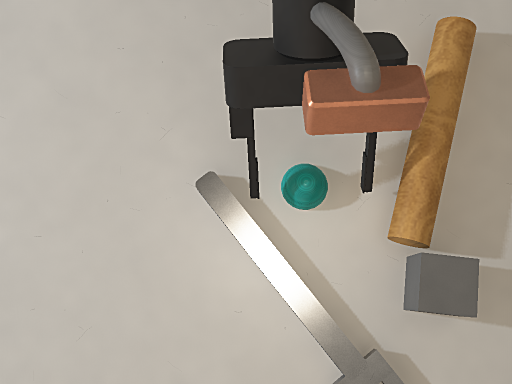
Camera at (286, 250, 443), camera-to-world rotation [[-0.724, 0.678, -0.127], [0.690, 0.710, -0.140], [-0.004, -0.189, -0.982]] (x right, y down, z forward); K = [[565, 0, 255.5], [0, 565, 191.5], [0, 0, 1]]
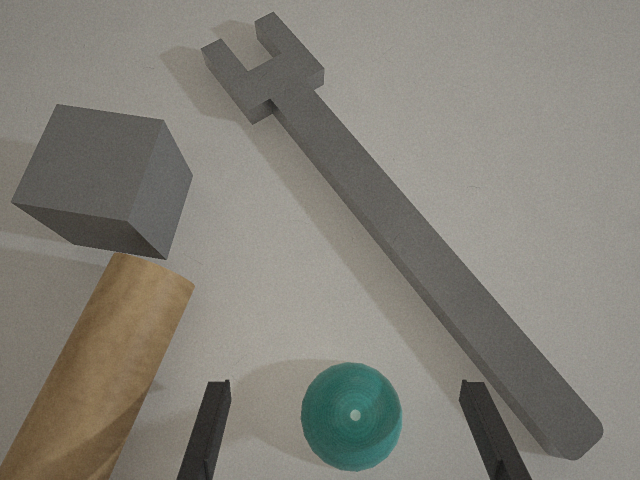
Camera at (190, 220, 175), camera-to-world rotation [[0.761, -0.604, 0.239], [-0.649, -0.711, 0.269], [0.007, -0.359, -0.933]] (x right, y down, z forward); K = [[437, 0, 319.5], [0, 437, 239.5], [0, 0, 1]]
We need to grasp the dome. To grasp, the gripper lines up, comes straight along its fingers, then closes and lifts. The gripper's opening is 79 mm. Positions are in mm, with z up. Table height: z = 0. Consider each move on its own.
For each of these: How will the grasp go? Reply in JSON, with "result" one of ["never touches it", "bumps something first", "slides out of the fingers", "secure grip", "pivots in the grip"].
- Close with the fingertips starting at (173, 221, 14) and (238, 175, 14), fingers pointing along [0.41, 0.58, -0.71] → {"result": "slides out of the fingers"}
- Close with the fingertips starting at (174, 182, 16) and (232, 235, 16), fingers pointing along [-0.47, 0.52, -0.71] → {"result": "slides out of the fingers"}
